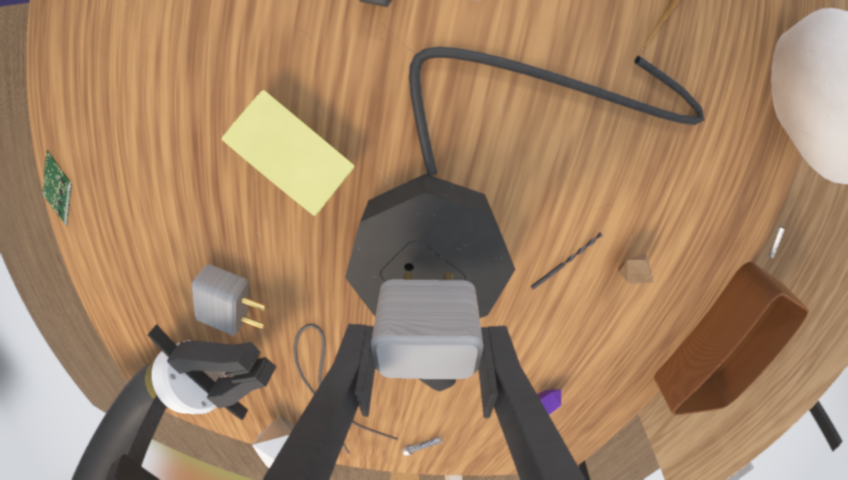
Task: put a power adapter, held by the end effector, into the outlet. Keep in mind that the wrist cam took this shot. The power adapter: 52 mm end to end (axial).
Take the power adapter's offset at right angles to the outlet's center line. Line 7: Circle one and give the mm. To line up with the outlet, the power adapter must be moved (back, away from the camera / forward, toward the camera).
Back, away from the camera, 6.5 mm

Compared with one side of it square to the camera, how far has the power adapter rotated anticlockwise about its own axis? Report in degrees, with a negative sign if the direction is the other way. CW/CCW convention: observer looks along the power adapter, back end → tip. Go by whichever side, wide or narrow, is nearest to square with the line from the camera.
0

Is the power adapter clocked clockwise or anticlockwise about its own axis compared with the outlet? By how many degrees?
41 deg anticlockwise

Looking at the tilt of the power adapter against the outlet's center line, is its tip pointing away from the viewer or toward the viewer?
Toward

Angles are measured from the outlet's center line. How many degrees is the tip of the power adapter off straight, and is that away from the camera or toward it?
3°, toward the camera

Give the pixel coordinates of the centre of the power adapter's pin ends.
[428, 274]

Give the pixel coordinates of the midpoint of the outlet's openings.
[423, 277]

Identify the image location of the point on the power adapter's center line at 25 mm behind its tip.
[427, 311]

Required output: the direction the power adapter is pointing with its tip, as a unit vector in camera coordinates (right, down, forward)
[0.01, -0.54, 0.84]

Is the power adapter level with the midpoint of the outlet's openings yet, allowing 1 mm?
No

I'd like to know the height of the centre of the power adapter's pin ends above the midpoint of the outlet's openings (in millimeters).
6.5

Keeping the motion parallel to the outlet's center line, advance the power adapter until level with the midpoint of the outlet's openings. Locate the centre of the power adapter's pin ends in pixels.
[427, 266]

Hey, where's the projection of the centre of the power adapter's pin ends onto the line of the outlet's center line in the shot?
[423, 285]
